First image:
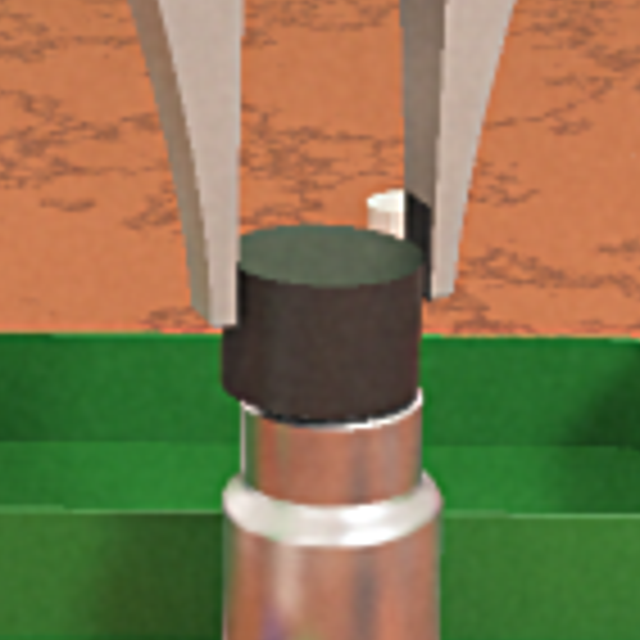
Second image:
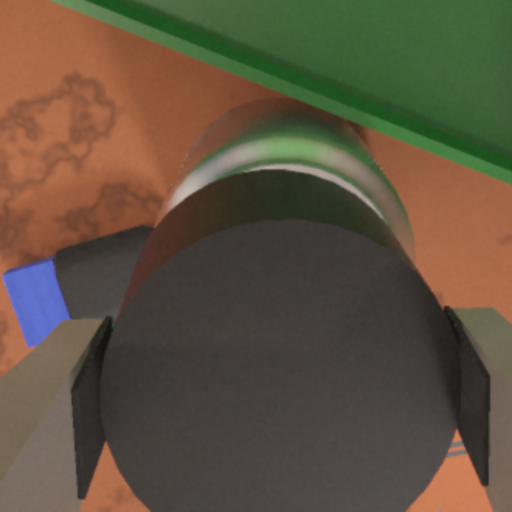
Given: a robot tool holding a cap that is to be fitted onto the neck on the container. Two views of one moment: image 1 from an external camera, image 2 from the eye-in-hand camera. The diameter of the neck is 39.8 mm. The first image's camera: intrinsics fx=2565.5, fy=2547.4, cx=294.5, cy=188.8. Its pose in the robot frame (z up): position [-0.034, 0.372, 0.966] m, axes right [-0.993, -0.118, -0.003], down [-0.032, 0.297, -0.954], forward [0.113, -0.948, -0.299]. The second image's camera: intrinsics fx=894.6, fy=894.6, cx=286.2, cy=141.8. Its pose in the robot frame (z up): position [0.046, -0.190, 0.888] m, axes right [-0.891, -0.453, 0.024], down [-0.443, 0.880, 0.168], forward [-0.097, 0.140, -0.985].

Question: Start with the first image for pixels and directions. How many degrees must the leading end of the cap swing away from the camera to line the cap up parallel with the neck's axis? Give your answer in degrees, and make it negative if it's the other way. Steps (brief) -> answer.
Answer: If it were straight, the cap would be seen about 68° from end-on
It's seen about 69° from end-on
Its tail end leans 69 - 68 = 1° farther from the camera, so its leading end points closer to the camera
Final answer: 1

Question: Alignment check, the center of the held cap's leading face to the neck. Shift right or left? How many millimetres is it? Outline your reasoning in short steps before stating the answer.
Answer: Leading end at (319, 383), neck at (331, 391)
Gap along the axis ≈ 1.8 mm
Pushed straight on, it lands at (319, 390)
Its miss has a component of 12.5 px left
Scale that way ≈ 4.57 px/mm
Offset = 12.5 / 4.57 = 2.7 mm
Final answer: right, 2.7 mm

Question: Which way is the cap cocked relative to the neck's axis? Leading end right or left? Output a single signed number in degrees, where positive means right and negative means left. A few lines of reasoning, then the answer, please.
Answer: Leading end at (319, 383)
30 mm back along its center line: (324, 253)
If it were straight, that would be at (319, 254)
The difference has a component of 5.0 px right
At about 4.64 px/mm, that's 5.0 / 4.64 = 1.1 mm
Its tail end leans asin(1.1 / 30) = 2° that way, so its leading end points left
Final answer: -2

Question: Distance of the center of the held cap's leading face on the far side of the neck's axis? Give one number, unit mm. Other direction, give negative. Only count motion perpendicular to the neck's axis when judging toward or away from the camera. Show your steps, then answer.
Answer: The first image: leading end at (319, 383), neck at (331, 391)
The second image: leading end at (271, 308), neck at (286, 313)
Let g be the gap along the axis, d the offset away from the first image's camera, and s the offset to the right in the first image
s ≈ -2.7 mm
In the first image it looks 1.9 mm out along the axis: 0.93 g + 0.37 d = 1.9
In the second image it looks -0.9 mm out along the axis: 0.35 g - 0.85 d + 0.39 s = -0.9
Solving: g = 1.8 mm, d = 0.6 mm
Final answer: 0.6
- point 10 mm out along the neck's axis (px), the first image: (331, 349)
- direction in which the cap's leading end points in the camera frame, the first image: [-0.03, 0.96, 0.28]
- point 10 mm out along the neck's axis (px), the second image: (288, 338)
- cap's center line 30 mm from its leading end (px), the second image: (283, 395)
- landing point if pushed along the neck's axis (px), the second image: (271, 304)

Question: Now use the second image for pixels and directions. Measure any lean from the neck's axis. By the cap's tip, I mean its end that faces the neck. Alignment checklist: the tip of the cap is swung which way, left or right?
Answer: left

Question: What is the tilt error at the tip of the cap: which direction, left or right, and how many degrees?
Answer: Left, 2°
